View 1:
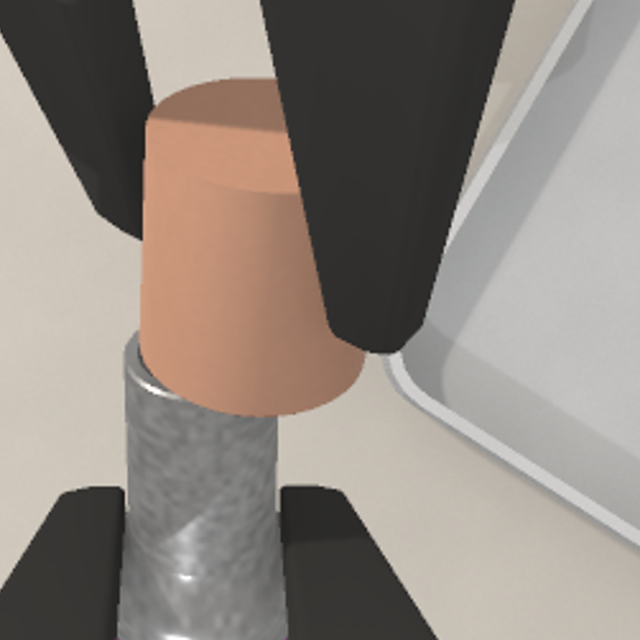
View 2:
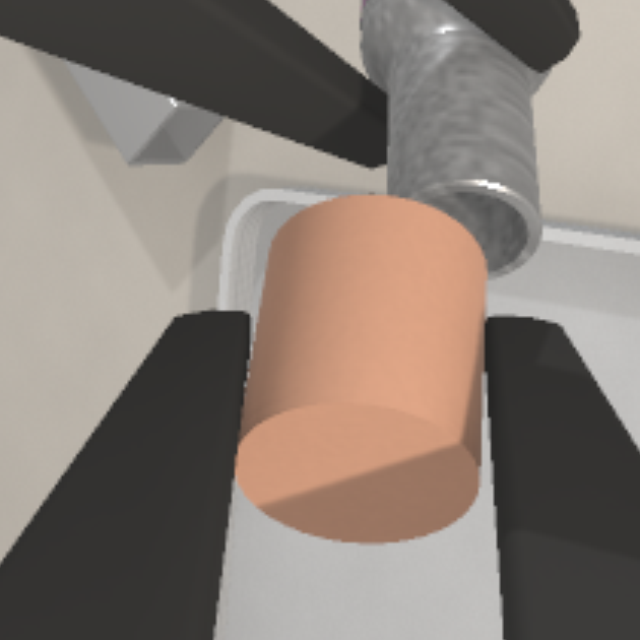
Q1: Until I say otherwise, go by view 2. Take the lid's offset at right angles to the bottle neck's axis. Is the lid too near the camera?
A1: Yes
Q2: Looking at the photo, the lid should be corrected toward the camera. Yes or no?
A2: No
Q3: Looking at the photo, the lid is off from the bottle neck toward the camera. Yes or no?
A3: Yes
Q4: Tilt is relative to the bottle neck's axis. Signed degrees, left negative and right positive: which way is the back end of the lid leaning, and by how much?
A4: -4°
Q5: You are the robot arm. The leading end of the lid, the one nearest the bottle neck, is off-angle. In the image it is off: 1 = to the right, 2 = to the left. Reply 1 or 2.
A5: 1
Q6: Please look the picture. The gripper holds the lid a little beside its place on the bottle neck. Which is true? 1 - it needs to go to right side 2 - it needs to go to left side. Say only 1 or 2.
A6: 1
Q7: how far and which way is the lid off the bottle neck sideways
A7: 7 mm left
